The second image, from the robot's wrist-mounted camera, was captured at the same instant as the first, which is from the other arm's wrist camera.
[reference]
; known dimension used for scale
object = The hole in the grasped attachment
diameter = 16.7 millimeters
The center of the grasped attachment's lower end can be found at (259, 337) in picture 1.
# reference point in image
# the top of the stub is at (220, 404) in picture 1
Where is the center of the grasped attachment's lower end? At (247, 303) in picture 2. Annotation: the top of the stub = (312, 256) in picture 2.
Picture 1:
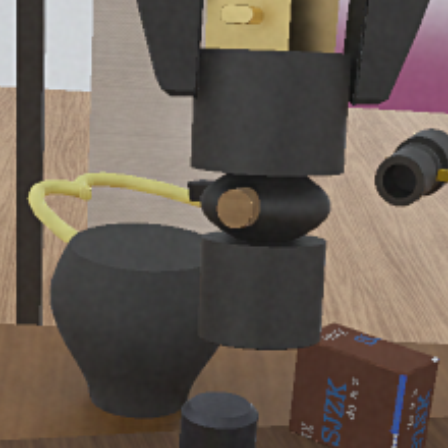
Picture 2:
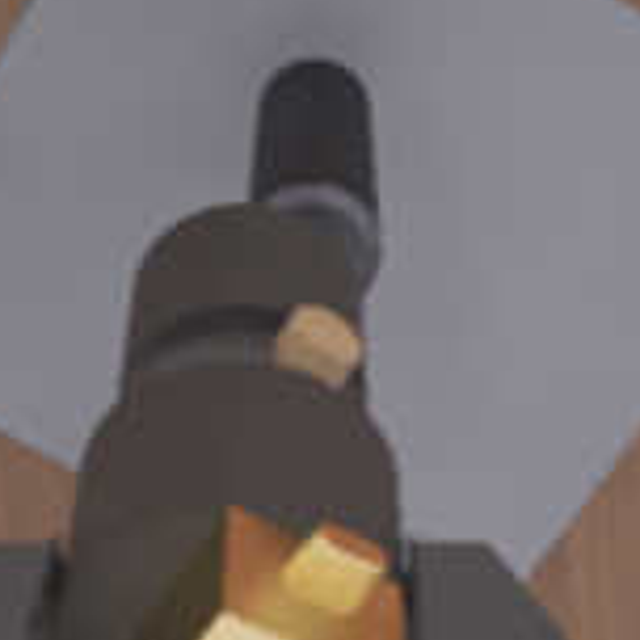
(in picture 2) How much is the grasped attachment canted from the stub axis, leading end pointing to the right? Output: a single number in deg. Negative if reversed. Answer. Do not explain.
-1

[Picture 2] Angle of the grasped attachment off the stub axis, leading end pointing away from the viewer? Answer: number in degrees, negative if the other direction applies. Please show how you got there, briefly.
Leading end at (247, 303)
50 mm back along its center line: (233, 612)
If it were straight, that would be at (226, 523)
The difference has a component of 93.9 px away from the viewer
At about 10.36 px/mm, that's 93.9 / 10.36 = 9.1 mm
Its back end leans asin(9.1 / 50) = 10° that way, so its leading end points toward the viewer
So: -10

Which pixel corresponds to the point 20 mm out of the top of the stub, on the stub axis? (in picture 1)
(227, 313)

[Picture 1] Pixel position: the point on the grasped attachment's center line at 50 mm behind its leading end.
(271, 79)

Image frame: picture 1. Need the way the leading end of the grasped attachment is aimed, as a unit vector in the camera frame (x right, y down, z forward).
[-0.04, 0.96, 0.29]

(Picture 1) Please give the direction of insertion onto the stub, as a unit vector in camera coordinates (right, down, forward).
[-0.07, 0.89, 0.46]

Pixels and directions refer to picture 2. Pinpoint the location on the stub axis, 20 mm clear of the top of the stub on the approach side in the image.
(311, 322)

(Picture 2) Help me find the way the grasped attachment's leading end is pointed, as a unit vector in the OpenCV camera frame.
[0.00, -0.60, 0.80]

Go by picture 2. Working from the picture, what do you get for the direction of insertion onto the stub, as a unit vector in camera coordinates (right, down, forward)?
[0.01, -0.44, 0.90]

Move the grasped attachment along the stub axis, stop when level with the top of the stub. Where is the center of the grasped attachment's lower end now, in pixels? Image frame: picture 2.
(252, 255)

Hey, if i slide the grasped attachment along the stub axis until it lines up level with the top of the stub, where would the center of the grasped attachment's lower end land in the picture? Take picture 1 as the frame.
(253, 404)

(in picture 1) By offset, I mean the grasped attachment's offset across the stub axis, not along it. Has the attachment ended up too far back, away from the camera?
Yes

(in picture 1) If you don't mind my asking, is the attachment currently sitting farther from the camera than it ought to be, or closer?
farther

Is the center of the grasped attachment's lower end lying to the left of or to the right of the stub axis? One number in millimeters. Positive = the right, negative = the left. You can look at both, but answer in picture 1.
6.7

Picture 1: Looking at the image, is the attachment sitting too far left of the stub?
No
